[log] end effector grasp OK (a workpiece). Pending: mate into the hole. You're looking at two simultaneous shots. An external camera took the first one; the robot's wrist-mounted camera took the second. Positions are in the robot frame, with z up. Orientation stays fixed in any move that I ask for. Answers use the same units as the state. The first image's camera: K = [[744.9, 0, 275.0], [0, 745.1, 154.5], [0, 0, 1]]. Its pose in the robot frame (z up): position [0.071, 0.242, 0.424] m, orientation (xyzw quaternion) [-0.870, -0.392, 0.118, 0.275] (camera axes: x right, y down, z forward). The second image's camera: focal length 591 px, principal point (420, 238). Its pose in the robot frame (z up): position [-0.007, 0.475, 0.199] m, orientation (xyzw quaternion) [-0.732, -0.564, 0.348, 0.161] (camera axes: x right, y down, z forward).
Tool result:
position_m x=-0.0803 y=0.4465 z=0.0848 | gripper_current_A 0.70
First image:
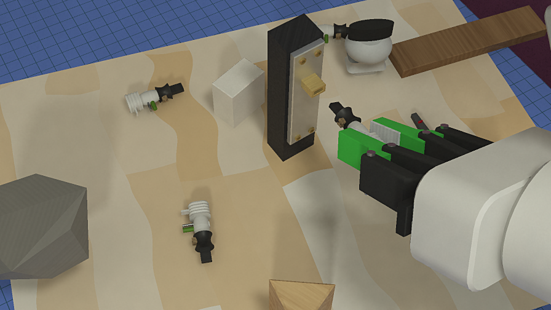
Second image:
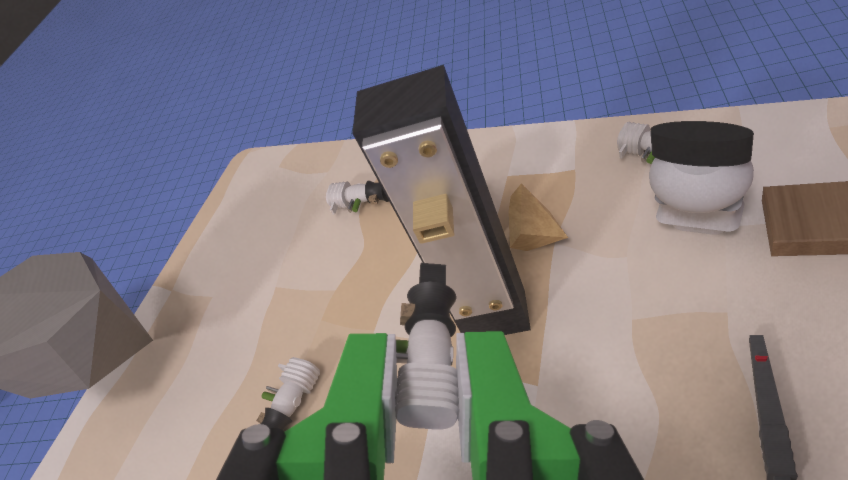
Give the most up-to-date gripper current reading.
0.70 A
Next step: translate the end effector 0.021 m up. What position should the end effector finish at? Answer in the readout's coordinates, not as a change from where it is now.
x=-0.0803 y=0.4465 z=0.1058
